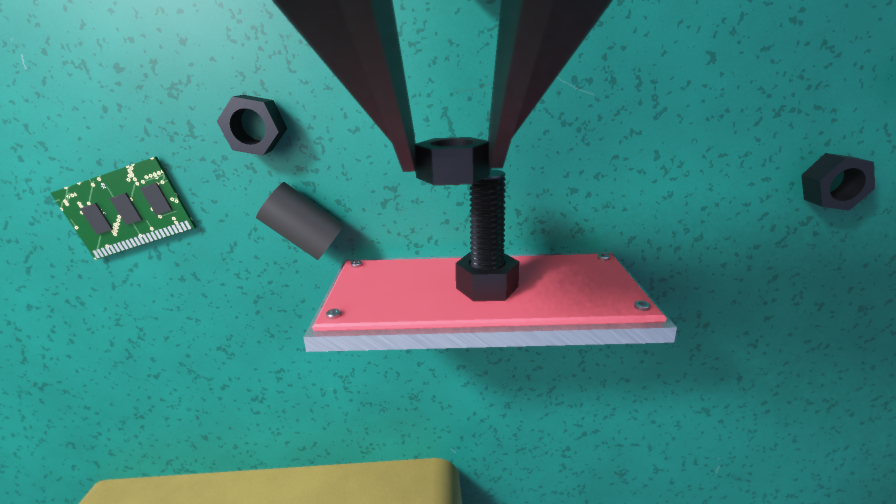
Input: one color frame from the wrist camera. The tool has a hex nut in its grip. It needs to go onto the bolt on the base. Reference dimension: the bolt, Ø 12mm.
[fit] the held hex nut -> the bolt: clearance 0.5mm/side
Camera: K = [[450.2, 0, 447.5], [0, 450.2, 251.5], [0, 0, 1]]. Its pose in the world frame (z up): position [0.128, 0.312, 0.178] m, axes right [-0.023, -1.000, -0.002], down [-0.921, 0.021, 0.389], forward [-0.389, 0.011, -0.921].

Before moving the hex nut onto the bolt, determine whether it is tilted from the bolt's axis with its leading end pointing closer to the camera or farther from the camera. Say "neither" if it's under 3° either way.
neither
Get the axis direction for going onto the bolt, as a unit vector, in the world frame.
[-1.00, -0.01, 0.00]
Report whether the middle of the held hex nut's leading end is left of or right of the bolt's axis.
left
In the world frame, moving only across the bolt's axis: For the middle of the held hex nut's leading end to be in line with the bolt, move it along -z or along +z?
-z
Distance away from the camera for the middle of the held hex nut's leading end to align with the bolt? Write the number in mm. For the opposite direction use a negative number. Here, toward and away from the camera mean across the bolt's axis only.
9.7
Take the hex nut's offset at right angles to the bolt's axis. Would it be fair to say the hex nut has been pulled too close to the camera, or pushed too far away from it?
pulled
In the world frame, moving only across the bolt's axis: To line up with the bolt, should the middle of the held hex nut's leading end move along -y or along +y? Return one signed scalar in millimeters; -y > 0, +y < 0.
11.1
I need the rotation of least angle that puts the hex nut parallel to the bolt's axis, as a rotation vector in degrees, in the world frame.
[0, 0, 0]
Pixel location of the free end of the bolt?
[487, 172]
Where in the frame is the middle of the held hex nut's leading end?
[453, 177]
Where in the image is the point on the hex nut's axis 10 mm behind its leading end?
[451, 143]
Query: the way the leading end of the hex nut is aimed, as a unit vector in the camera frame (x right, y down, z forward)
[0.04, 0.92, 0.39]
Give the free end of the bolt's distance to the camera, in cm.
14.7 cm
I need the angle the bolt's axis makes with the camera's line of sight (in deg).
77°
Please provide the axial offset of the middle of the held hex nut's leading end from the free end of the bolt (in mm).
1.2 mm
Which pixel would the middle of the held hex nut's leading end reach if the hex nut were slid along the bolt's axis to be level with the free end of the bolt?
[453, 181]
